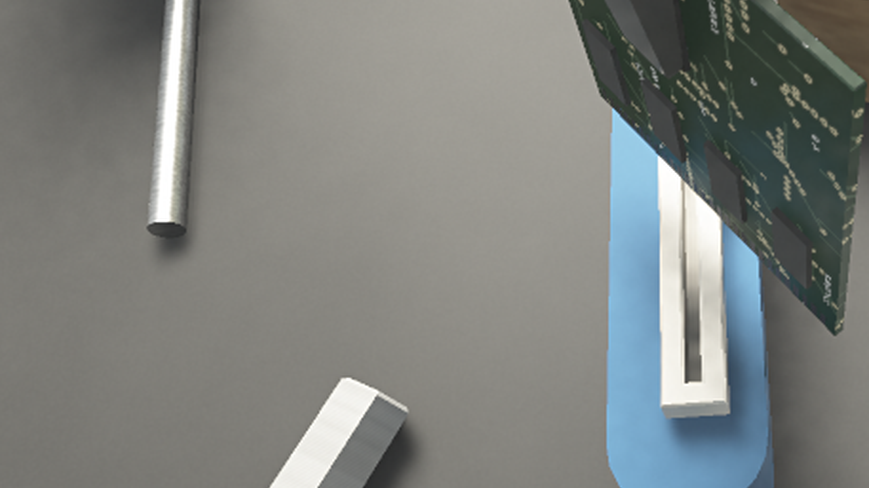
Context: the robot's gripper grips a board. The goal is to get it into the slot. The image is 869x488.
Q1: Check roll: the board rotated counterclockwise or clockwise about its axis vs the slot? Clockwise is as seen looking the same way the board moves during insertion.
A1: counterclockwise
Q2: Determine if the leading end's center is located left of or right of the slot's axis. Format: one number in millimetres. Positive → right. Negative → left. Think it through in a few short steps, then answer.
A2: Leading end at (714, 206), slot at (689, 215)
Gap along the axis ≈ 9.3 mm
Pushed straight in, it lands at (719, 233)
Its miss has a component of 25.6 px right
Scale that way ≈ 5.92 px/mm
Offset = 25.6 / 5.92 = 4.3 mm
Answer: +4.3
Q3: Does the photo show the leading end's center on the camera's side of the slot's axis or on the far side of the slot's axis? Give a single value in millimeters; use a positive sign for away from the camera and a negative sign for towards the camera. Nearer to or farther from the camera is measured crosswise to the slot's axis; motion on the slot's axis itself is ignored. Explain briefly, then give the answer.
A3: Leading end at (714, 206), slot at (689, 215)
Gap along the axis ≈ 9.3 mm
Pushed straight in, it lands at (719, 233)
Its miss has a component of 23.8 px towards the camera
Scale that way ≈ 5.16 px/mm
Offset = 23.8 / 5.16 = 4.6 mm
Answer: -4.6
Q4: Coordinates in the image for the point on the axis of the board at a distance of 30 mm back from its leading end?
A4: (693, 92)
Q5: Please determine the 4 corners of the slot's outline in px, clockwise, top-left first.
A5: (678, 73), (693, 72), (701, 381), (684, 382)
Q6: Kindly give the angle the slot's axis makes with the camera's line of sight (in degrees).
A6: 30 deg
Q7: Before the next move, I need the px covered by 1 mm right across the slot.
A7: 5.9
